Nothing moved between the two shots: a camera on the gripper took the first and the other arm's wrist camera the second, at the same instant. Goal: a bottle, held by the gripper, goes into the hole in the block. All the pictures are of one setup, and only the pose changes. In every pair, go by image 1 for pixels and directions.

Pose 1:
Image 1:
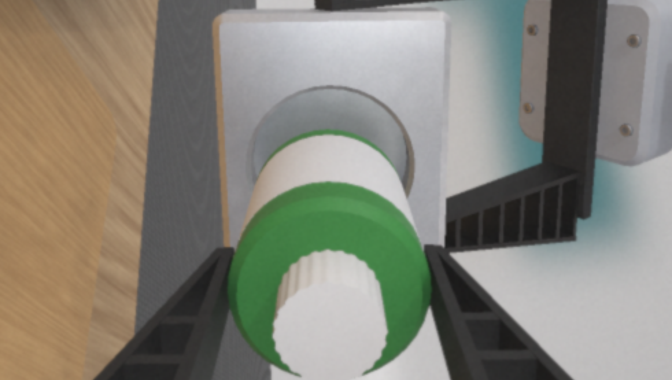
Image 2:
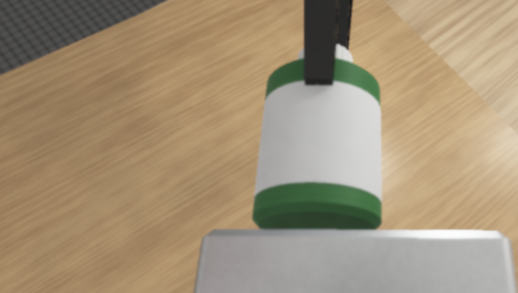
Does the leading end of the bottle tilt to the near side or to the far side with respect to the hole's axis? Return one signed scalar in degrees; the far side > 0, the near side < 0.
0

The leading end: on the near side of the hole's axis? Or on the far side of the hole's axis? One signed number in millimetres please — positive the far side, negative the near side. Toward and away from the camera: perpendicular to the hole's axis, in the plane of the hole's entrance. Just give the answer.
5

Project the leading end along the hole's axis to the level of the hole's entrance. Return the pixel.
[328, 186]

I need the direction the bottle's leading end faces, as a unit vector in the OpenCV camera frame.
[0.00, -0.23, 0.97]

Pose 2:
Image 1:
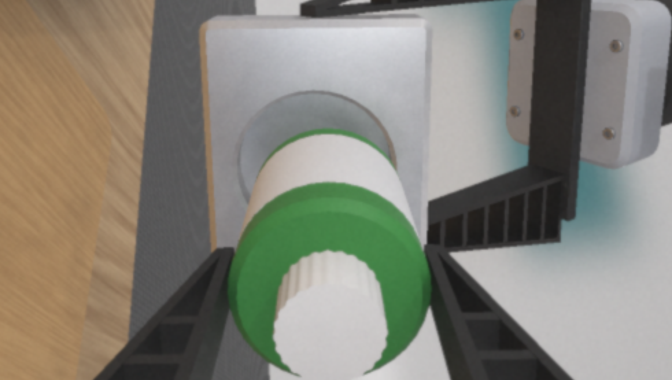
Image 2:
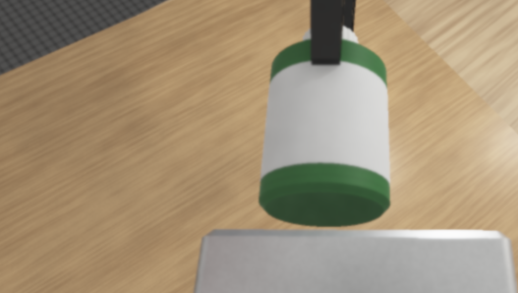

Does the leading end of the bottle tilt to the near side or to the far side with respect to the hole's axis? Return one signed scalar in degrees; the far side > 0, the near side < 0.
0

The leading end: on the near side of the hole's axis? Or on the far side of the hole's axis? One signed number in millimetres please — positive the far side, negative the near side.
3

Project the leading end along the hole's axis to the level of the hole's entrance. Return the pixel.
[327, 180]

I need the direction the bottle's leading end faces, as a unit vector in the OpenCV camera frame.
[-0.01, -0.24, 0.97]
